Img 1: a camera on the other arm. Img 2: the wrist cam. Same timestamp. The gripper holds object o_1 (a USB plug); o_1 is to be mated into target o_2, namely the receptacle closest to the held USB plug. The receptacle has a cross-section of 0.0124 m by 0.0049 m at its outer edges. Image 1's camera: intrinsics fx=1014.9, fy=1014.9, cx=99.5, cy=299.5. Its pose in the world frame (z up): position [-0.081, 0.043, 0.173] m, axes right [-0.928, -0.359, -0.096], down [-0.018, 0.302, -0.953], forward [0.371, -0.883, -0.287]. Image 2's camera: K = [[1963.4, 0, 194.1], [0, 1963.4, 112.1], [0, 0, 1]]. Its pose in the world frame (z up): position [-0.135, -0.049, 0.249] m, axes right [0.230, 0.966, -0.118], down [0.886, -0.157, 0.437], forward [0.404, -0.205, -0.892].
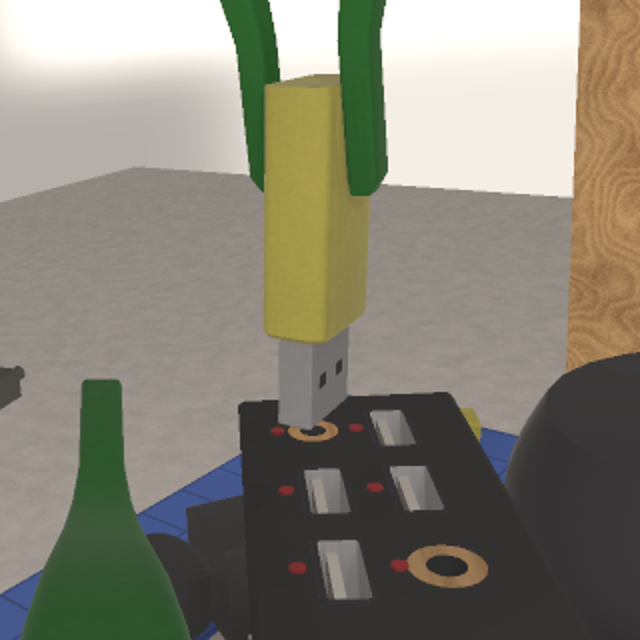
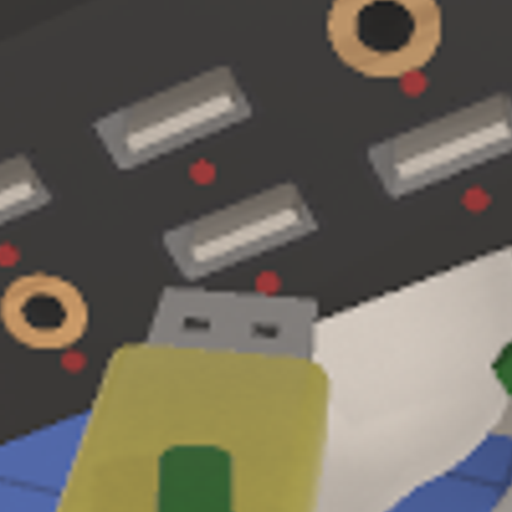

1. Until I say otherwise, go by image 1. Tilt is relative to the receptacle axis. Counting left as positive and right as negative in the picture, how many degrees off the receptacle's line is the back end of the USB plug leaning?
-3°

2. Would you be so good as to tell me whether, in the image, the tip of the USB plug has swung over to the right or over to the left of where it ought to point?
It has swung 3° over to the left.

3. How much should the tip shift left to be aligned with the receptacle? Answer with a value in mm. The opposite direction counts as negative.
-1.3

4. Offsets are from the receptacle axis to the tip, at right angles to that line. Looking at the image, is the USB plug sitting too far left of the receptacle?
Yes

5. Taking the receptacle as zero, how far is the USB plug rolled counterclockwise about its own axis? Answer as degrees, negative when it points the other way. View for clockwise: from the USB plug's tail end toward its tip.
-29

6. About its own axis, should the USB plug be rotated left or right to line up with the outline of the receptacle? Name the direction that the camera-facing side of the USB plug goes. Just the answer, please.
Right

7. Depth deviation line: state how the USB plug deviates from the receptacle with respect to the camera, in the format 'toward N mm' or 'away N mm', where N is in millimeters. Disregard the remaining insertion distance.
toward 0.8 mm

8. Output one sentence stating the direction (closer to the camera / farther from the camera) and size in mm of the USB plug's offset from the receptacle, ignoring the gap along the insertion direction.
The USB plug is 0.8 mm closer to the camera.
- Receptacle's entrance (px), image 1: (326, 490)
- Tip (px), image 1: (313, 411)
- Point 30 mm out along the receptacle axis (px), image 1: (318, 275)
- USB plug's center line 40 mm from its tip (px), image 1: (321, 100)
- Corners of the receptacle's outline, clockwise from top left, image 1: (303, 470), (339, 468), (351, 512), (311, 514)
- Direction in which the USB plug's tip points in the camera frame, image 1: [0.04, 0.95, 0.30]
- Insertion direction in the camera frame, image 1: [0.10, 0.95, 0.29]
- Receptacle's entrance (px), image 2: (238, 231)
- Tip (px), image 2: (239, 317)
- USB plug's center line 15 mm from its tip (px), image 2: (213, 419)
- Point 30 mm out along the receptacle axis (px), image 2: (196, 442)
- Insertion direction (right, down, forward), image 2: [0.12, -0.44, 0.89]
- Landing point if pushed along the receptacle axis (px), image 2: (253, 241)
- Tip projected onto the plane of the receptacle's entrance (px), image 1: (316, 493)
